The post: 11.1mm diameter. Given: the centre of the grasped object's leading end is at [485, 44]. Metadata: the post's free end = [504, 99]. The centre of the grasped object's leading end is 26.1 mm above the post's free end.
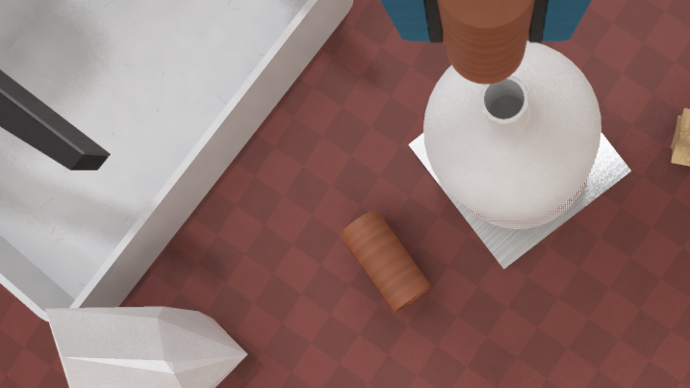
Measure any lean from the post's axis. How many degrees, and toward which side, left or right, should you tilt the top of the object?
5 degrees, left
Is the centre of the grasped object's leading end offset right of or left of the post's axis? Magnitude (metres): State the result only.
left, 0.0019 m
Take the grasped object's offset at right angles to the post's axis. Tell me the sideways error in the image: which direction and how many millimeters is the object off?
Left, 1.9 mm
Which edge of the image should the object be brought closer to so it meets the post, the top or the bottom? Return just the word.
bottom
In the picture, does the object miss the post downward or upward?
It misses upward in the picture.
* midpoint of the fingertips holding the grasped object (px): [485, 30]
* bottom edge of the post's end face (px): [504, 123]
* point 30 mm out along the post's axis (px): [494, 59]
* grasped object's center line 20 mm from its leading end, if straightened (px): [475, 5]
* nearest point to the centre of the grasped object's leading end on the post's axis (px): [495, 65]
